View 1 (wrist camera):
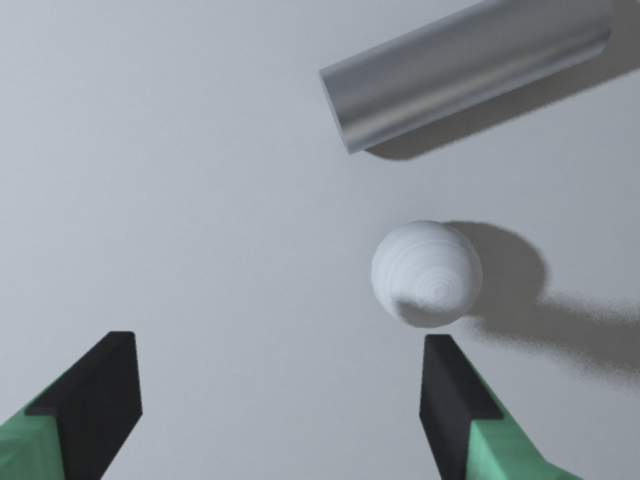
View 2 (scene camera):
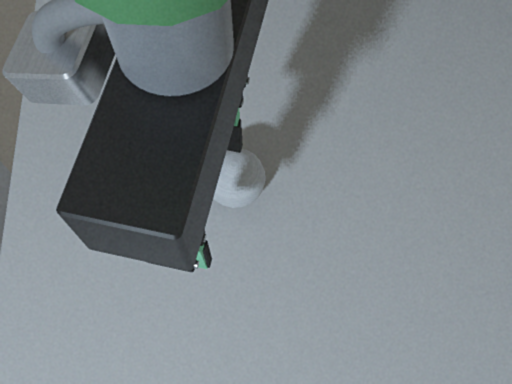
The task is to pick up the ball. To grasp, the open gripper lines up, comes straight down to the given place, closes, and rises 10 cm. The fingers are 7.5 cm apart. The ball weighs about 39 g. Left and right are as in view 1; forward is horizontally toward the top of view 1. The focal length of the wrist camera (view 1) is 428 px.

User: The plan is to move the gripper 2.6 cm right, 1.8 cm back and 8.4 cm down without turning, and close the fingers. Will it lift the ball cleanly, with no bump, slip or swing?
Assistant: No
